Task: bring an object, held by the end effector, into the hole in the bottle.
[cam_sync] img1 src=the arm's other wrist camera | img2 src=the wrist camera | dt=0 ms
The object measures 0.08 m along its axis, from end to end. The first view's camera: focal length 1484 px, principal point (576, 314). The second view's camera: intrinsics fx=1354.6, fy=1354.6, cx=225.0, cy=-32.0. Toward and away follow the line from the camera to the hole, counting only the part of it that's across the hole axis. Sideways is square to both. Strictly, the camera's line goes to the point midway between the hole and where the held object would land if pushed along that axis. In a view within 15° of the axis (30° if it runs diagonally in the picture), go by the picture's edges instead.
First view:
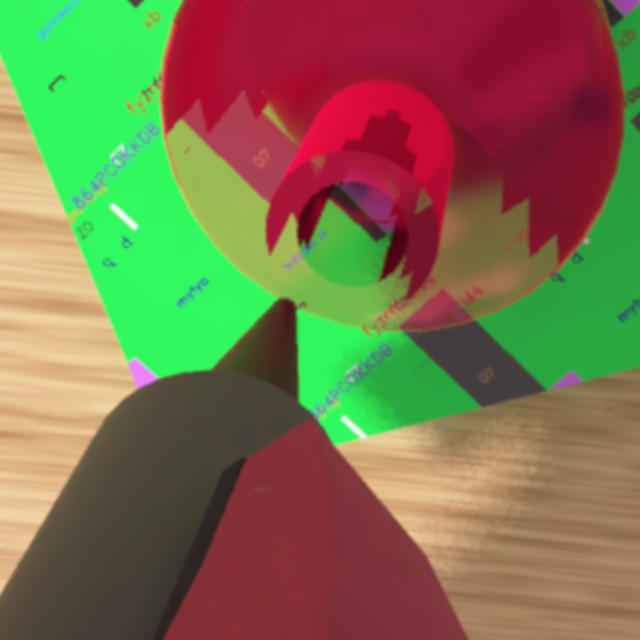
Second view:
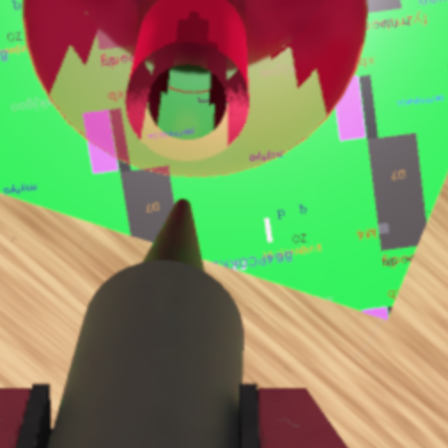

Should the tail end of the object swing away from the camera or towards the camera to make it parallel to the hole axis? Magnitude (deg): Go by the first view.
1 degree away
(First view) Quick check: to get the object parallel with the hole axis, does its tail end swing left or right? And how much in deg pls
1 degree left
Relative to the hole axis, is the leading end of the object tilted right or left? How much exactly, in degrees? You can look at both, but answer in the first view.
1 degree left
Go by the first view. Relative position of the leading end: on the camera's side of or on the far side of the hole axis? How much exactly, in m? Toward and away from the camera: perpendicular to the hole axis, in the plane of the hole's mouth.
0.0020 m to the camera's side
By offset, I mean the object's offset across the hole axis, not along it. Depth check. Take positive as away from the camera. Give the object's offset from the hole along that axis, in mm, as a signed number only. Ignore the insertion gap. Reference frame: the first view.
-2.0
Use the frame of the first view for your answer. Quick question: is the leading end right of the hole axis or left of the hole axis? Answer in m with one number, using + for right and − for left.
-0.0035
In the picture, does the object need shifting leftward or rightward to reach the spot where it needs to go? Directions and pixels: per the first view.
It needs shifting rightward.
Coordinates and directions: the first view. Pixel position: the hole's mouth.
(352, 235)
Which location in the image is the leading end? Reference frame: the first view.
(284, 309)
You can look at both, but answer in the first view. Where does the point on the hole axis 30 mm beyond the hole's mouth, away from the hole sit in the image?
(314, 343)
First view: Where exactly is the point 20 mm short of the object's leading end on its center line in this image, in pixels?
(248, 402)
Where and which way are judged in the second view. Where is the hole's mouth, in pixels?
(187, 102)
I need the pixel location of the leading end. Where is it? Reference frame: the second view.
(182, 206)
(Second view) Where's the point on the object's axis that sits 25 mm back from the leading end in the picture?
(169, 296)
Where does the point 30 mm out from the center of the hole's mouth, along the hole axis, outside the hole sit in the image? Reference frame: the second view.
(180, 177)
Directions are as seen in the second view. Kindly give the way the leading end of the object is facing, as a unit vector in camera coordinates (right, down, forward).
[0.03, -0.22, 0.98]
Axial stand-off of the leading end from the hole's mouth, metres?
0.0299 m
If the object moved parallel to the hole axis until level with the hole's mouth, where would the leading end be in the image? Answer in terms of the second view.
(189, 127)
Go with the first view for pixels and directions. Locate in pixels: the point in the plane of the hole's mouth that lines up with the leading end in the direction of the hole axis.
(327, 206)
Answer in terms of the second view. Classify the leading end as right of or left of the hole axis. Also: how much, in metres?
0.0006 m right
